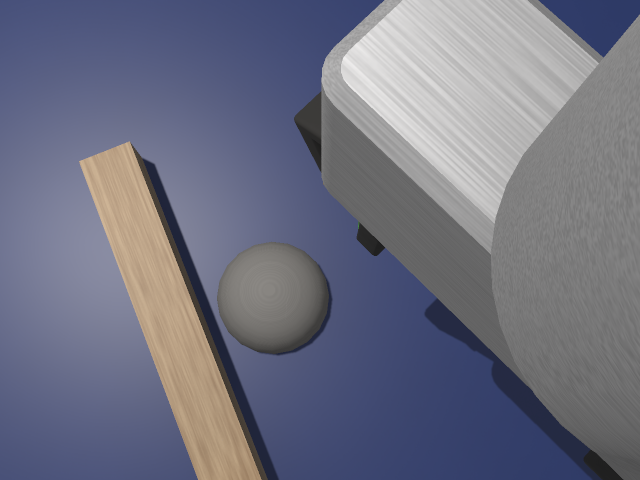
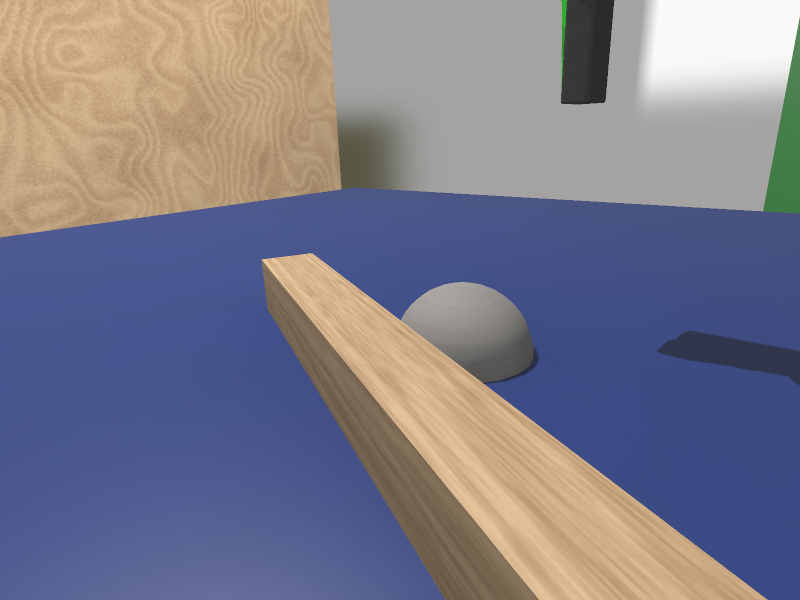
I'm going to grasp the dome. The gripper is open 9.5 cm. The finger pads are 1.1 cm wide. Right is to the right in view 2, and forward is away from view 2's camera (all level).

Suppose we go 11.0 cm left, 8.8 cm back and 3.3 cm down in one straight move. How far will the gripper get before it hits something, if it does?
All the way
